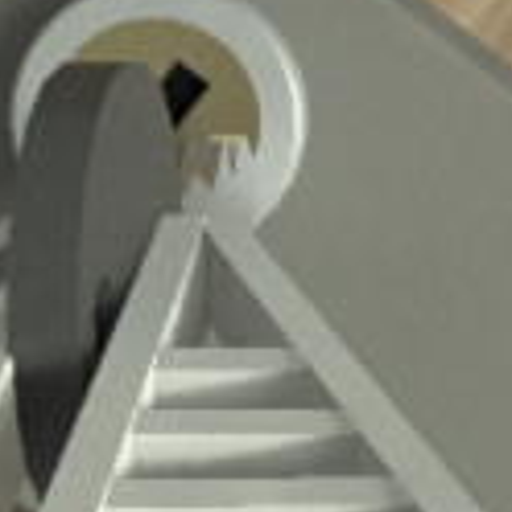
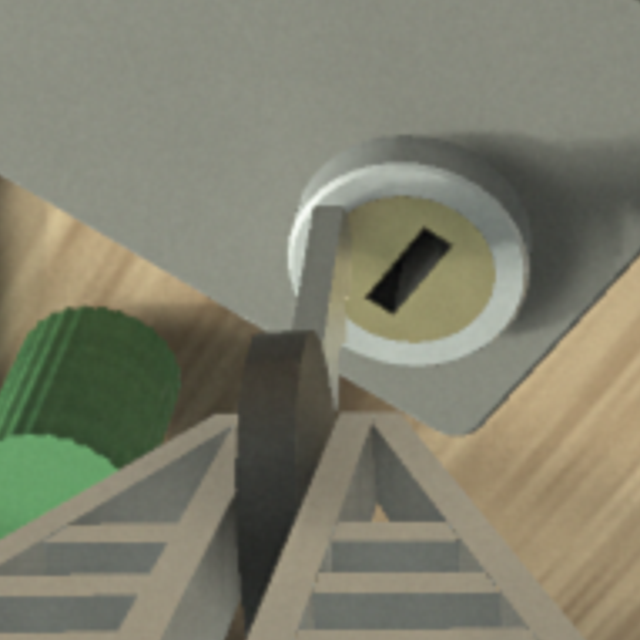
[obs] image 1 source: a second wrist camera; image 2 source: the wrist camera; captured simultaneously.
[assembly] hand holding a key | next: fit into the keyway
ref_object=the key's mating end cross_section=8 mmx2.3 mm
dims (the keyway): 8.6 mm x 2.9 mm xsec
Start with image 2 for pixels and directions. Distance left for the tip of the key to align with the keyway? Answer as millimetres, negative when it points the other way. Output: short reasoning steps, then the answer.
Tip at (335, 233), keyway at (408, 271)
Gap along the axis ≈ 0.3 mm
Pushed straight in, it lands at (336, 231)
Its miss has a component of 78.8 px left
Scale that way ≈ 12.68 px/mm
Offset = 78.8 / 12.68 = 6.2 mm
Final answer: -6.2

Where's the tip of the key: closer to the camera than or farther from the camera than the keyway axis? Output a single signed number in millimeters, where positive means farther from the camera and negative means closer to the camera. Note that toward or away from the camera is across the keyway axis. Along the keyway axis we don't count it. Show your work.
Tip at (335, 233), keyway at (408, 271)
Gap along the axis ≈ 0.3 mm
Pushed straight in, it lands at (336, 231)
Its miss has a component of 24.3 px closer to the camera
Scale that way ≈ 10.54 px/mm
Offset = 24.3 / 10.54 = 2.3 mm
Final answer: -2.3

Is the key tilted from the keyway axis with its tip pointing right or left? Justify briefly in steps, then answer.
Tip at (335, 233)
30 mm back along its center line: (303, 456)
If it were straight, that would be at (278, 475)
The difference has a component of 21.0 px right
At about 15.61 px/mm, that's 21.0 / 15.61 = 1.3 mm
Its rear end leans asin(1.3 / 30) = 2° that way, so its tip points left
Final answer: Left

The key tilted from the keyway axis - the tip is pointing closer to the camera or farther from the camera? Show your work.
If it were straight, the key would be seen about 33° from end-on
It's seen about 29° from end-on
Its rear end leans 33 - 29 = 4° closer to the camera, so its tip points farther from the camera
Final answer: Farther

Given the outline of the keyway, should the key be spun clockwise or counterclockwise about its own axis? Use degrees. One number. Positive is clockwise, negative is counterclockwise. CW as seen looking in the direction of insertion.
38

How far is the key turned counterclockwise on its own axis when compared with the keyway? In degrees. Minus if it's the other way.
38

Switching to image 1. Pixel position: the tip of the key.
(237, 178)

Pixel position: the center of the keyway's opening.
(155, 122)

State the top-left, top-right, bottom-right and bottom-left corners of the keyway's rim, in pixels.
(177, 58), (212, 84), (133, 186), (98, 159)

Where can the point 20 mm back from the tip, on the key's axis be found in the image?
(174, 231)

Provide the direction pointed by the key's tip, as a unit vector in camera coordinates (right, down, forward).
[0.04, -0.16, 0.99]

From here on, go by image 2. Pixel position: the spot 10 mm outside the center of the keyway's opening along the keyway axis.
(396, 343)

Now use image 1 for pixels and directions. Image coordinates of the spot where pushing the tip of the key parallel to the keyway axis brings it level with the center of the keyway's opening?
(238, 178)

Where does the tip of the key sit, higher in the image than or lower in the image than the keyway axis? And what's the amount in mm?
3.8 mm lower

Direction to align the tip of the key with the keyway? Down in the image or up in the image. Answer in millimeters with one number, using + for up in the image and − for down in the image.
3.8

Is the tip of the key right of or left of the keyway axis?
Right

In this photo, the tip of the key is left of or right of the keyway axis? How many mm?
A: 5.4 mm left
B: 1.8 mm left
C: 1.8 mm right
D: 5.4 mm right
D
